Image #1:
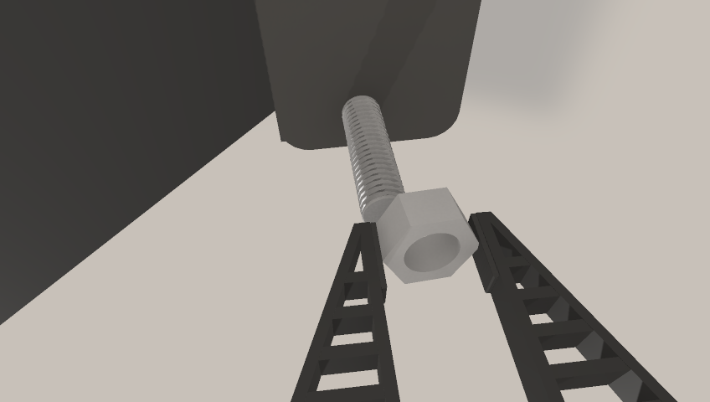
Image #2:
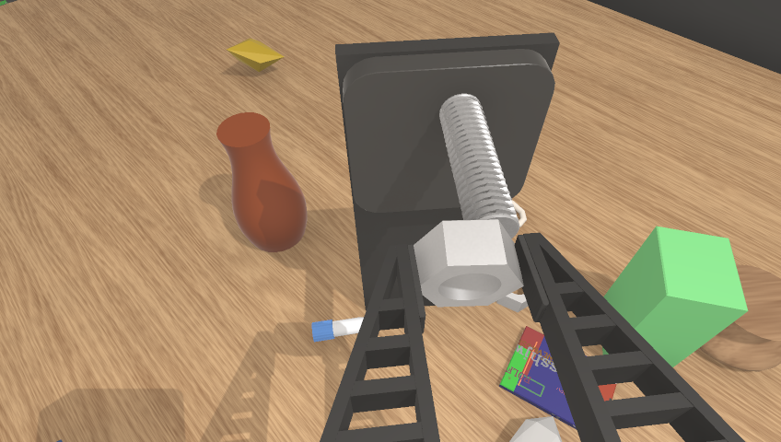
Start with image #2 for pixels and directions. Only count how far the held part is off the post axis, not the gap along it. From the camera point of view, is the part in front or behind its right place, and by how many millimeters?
In front, 3.3 mm
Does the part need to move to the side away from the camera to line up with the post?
Yes
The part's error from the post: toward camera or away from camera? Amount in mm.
Toward camera, 3.3 mm.
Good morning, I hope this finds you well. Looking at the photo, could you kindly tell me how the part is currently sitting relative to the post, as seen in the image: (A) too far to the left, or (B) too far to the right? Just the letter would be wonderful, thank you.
A
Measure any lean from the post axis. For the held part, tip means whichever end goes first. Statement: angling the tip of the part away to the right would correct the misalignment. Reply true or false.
false
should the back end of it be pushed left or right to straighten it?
right
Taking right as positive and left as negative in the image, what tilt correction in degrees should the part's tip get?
-3.9°
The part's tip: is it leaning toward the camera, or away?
toward
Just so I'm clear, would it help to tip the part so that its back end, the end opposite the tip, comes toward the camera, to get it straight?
Yes
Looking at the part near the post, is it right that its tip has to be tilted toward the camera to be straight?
No
